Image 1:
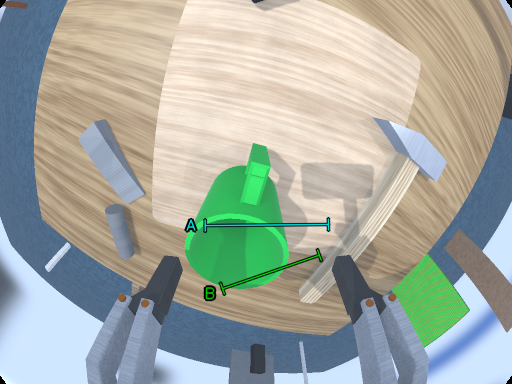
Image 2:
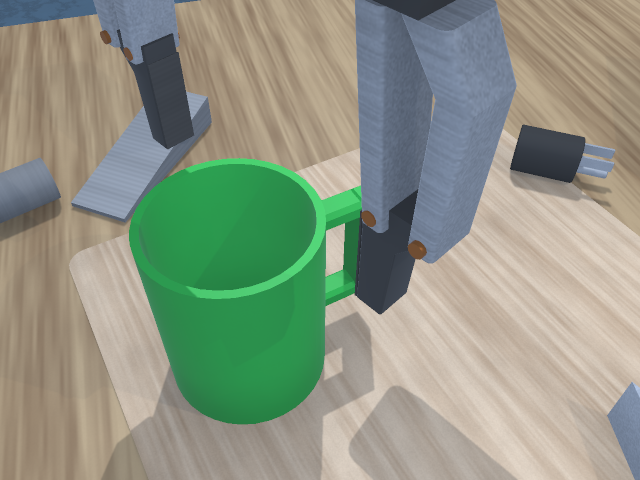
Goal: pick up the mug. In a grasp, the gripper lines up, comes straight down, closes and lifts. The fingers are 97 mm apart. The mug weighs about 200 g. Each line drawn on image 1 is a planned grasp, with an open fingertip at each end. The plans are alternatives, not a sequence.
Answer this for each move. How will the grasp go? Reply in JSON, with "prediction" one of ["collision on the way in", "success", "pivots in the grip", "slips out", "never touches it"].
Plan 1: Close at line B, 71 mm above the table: {"prediction": "never touches it"}
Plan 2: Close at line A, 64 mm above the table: {"prediction": "collision on the way in"}
